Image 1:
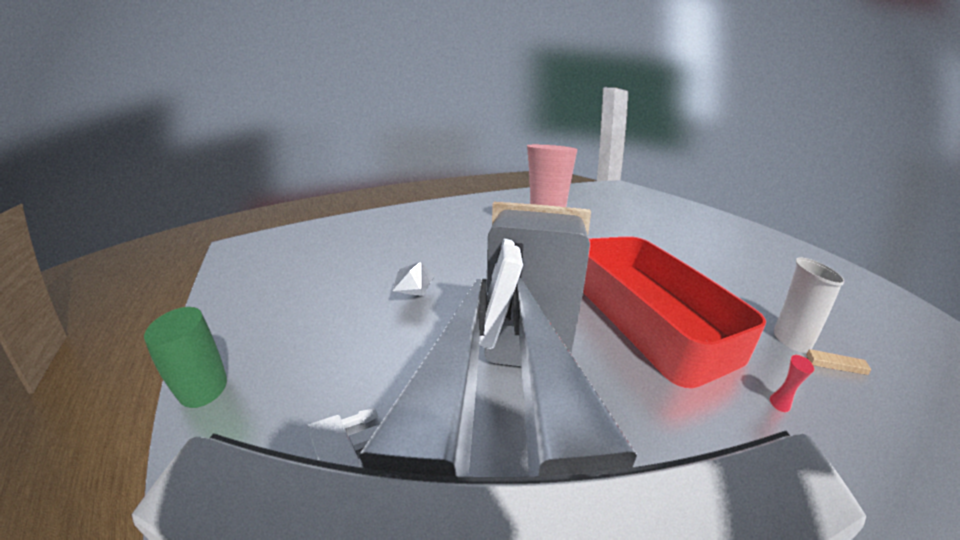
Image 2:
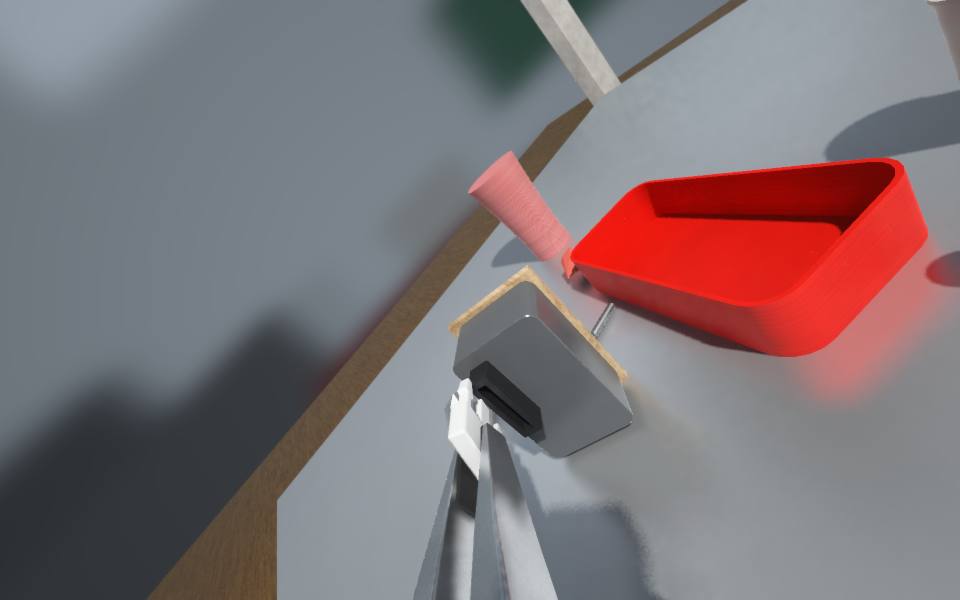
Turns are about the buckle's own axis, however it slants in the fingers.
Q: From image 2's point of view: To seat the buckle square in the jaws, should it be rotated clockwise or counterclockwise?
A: counterclockwise
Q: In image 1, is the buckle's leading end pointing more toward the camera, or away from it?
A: away
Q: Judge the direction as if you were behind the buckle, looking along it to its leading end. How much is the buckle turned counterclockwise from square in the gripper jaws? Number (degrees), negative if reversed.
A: -17
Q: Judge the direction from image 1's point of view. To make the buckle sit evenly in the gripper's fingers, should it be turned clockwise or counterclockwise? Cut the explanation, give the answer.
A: counterclockwise
